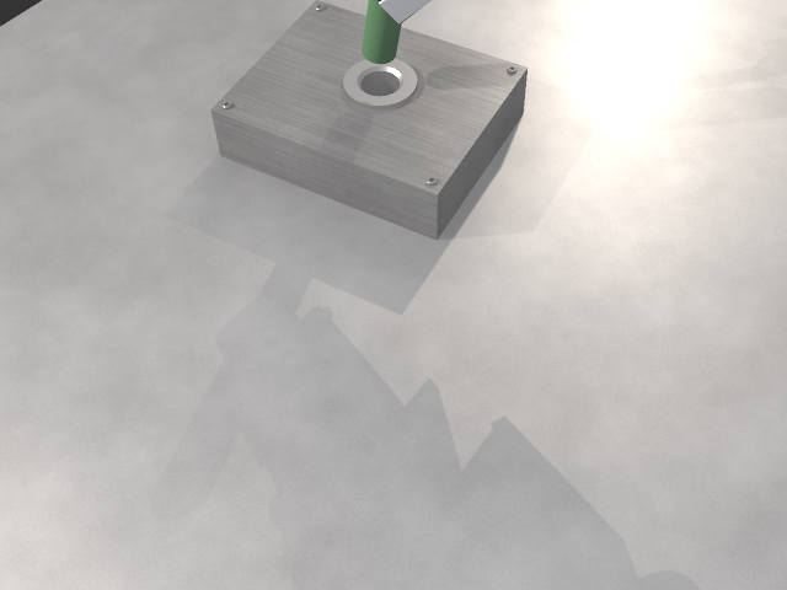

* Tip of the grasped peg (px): [378, 54]
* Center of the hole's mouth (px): [380, 80]
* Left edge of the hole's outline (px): [360, 81]
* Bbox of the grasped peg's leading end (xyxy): [365, 45, 391, 64]
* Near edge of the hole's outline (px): [380, 93]
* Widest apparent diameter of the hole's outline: 39 px
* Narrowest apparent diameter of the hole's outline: 25 px
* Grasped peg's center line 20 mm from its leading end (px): [383, 21]
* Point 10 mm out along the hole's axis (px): [379, 63]
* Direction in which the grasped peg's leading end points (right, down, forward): [-0.13, 0.54, 0.83]
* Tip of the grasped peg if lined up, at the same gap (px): [379, 54]
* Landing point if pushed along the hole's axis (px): [379, 80]
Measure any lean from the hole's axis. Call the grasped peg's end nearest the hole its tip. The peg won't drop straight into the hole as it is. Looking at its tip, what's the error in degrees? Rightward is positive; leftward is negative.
-9°
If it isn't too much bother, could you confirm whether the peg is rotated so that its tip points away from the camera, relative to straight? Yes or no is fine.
Yes
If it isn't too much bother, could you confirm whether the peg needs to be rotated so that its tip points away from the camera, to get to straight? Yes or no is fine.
No
